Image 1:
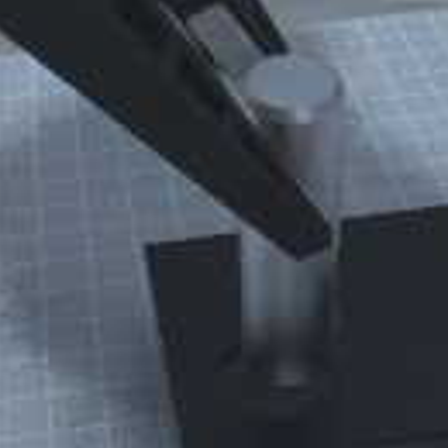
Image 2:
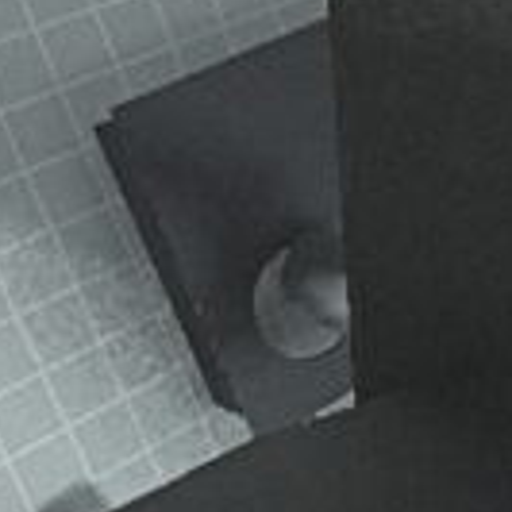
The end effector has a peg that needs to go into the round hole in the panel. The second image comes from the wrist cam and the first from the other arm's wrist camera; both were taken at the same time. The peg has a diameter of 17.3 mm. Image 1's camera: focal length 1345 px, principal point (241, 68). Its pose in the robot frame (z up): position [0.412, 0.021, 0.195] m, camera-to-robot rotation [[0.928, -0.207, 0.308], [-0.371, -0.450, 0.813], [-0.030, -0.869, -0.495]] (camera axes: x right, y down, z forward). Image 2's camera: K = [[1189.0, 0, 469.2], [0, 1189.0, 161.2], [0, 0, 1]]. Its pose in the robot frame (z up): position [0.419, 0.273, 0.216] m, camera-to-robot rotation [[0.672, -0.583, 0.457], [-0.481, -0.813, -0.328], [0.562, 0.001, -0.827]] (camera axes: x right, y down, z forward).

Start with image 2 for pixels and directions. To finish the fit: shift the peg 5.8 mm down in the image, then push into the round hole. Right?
Not yet. Tilt the peg's rear end 7° up in the image and 4° towards the camera, pivoting on its leading end. Then make that move, and guide it straight in.
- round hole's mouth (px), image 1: (271, 376)
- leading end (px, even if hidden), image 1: (287, 354)
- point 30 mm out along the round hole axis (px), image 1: (268, 247)
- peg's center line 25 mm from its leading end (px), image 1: (288, 260)
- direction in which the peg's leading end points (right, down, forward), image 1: [0.01, 0.79, 0.61]
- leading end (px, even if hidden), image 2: (319, 270)
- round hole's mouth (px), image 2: (307, 300)
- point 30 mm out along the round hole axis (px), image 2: (392, 318)
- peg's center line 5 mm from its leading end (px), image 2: (333, 275)
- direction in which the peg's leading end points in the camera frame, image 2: [-0.60, -0.13, 0.79]
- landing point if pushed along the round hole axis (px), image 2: (317, 269)
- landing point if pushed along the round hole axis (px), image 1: (287, 358)
